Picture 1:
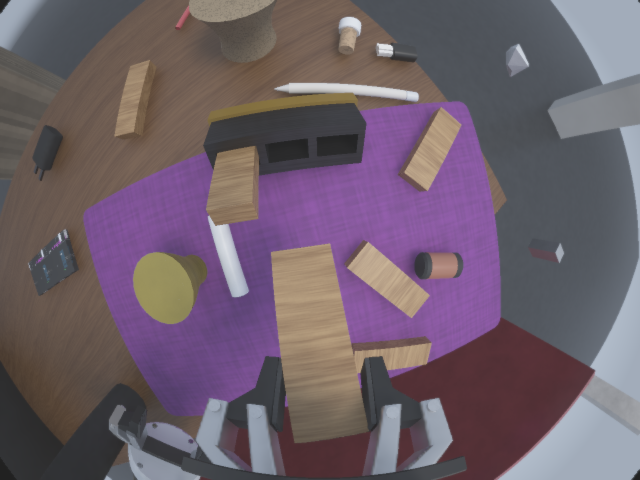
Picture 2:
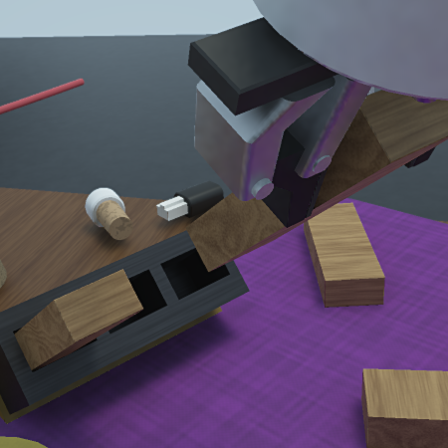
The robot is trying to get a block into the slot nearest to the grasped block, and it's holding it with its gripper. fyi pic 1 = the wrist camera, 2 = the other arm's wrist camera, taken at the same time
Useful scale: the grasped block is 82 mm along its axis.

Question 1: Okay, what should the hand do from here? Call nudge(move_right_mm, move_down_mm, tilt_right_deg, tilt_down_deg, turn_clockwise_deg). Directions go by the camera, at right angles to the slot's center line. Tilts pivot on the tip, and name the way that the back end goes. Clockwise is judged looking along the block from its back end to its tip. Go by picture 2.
nudge(-0.7, 0.6, 0, 0, 0)

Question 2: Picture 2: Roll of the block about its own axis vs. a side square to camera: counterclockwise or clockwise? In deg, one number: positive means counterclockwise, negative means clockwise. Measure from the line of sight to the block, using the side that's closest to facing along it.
-7
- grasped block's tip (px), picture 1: (301, 255)
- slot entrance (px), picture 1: (287, 150)
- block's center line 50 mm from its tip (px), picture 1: (318, 360)
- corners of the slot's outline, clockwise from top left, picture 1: (264, 144), (307, 138), (309, 157), (268, 163)
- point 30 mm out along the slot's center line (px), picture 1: (290, 179)
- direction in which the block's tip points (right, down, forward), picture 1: [-0.17, -0.83, 0.54]
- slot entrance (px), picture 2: (130, 300)
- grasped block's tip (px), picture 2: (229, 234)
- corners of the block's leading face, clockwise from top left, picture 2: (185, 227), (250, 199), (272, 241), (208, 272)
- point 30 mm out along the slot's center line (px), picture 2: (159, 281)
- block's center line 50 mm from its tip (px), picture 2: (325, 171)
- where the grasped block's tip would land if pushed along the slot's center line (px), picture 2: (131, 299)
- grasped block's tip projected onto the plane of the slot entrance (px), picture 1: (288, 150)
